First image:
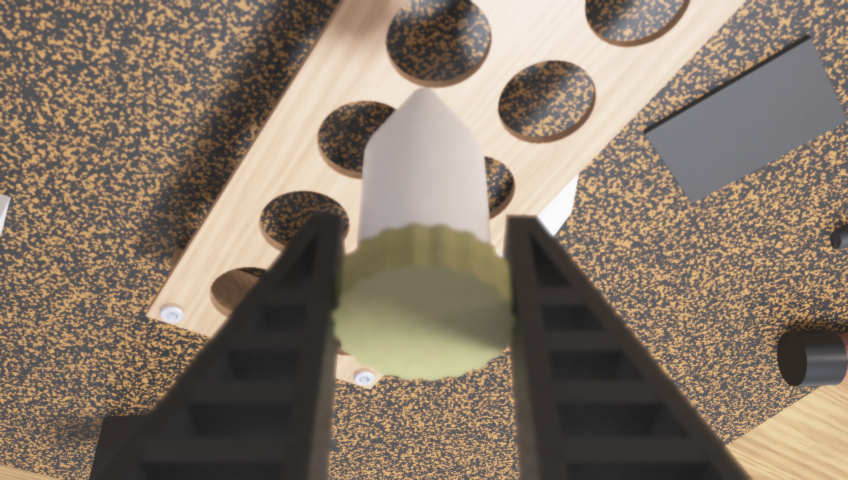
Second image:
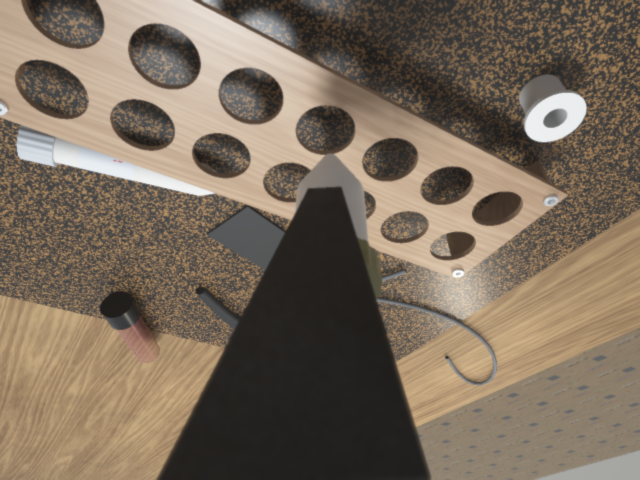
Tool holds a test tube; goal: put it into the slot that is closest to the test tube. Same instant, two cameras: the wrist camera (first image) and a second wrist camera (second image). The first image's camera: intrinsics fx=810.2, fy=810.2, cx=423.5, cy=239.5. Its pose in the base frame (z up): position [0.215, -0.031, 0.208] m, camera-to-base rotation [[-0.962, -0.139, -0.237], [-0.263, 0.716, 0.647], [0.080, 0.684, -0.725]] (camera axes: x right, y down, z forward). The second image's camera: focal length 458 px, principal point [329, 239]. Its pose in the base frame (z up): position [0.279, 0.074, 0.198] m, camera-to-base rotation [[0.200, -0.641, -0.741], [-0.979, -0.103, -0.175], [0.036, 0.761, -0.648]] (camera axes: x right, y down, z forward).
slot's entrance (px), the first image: [439, 42]
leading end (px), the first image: [423, 98]
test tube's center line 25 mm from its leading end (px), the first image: [423, 185]
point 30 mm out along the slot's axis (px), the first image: [454, 124]
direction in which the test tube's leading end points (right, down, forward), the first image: [0.00, -0.71, 0.71]
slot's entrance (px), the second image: [325, 131]
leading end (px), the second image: [330, 160]
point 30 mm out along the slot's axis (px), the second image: [328, 185]
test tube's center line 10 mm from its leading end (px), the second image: [330, 178]
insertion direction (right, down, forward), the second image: [-0.04, -0.76, 0.65]
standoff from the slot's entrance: 22.9 mm
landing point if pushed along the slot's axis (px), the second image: [328, 119]
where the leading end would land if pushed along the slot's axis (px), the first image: [415, 38]

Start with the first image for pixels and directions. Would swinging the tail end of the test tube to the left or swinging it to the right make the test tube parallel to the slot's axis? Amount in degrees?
right, 4.8°

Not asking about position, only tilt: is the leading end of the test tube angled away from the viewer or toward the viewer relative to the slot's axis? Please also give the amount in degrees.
toward, 1.1°

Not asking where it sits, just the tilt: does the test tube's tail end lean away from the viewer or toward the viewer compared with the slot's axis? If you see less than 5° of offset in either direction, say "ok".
ok

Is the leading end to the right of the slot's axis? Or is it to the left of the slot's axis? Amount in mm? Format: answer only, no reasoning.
left, 4.8 mm

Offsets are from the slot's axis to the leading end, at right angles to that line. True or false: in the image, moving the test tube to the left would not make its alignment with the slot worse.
False

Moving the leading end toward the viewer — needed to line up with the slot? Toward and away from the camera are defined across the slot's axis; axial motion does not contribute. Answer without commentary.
no

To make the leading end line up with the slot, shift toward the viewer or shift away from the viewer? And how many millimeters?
away, 2.0 mm

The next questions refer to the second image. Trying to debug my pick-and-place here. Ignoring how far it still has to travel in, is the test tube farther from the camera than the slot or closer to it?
Closer

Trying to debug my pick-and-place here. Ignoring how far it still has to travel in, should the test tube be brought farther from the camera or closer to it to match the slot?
Farther
